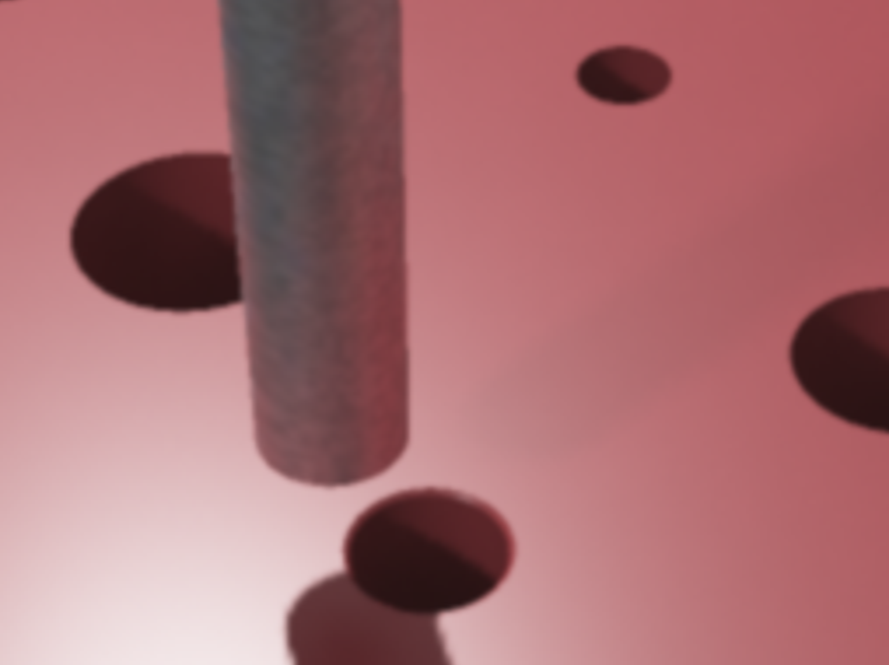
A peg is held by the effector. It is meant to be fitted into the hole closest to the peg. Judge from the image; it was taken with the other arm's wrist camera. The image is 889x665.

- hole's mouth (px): (428, 549)
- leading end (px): (332, 440)
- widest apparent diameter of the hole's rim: 162 px
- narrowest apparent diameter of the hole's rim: 118 px
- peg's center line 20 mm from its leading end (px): (320, 202)
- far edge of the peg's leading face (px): (331, 395)
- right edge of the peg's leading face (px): (400, 437)
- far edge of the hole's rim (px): (425, 491)
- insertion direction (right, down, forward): [0.03, 0.60, 0.80]
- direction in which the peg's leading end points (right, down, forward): [0.02, 0.63, 0.77]
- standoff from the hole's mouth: 10.7 mm
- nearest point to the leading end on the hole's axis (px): (426, 442)
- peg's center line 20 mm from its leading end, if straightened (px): (316, 210)
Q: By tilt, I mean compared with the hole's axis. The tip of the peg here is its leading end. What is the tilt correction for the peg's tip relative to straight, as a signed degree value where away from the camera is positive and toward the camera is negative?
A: +2°
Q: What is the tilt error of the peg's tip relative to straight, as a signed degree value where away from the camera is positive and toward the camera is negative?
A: -2°
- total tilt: 2°
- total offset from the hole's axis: 6.5 mm
